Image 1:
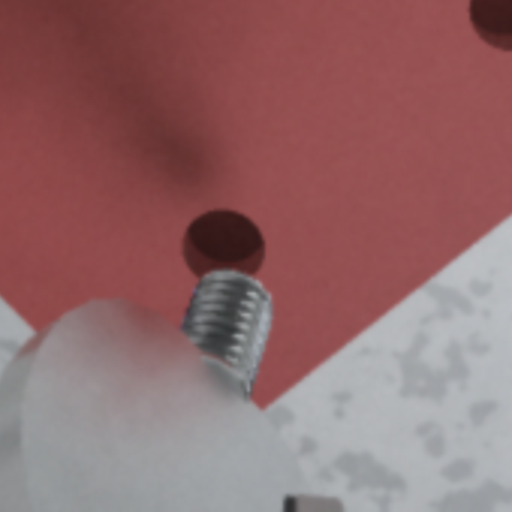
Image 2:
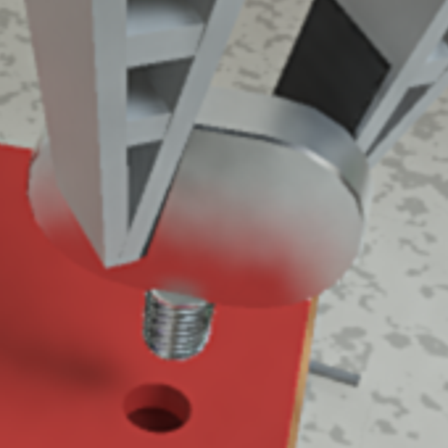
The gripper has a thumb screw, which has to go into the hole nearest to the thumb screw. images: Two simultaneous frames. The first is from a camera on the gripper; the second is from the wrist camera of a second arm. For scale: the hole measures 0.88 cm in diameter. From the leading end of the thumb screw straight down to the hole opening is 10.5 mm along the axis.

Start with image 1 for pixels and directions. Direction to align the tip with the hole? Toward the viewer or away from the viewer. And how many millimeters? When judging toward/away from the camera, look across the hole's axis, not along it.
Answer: away, 1 mm
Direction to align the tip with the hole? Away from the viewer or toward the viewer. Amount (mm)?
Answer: away, 1 mm
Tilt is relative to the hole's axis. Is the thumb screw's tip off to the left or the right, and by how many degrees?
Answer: The right, 9°
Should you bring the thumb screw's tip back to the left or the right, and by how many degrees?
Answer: The left, 9°
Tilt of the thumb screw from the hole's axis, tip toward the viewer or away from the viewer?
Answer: toward
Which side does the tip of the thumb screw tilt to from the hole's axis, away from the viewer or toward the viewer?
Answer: toward
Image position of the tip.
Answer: (234,300)
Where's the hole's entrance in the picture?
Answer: (223,248)
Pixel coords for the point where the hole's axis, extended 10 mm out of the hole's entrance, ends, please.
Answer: (215,306)
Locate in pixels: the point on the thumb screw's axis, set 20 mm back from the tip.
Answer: (172,488)
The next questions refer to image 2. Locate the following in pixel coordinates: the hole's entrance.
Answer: (157,407)
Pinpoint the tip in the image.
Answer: (175,335)
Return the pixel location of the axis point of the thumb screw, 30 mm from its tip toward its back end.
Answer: (204,133)
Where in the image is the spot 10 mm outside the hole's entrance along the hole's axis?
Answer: (166,349)
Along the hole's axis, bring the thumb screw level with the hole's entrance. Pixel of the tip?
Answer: (164,397)
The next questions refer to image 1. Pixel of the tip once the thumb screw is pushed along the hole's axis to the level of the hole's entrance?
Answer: (241,239)
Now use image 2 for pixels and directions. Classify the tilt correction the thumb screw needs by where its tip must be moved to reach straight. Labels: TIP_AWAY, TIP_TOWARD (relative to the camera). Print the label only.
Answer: TIP_TOWARD
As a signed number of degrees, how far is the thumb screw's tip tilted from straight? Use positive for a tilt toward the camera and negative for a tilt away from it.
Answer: -14°
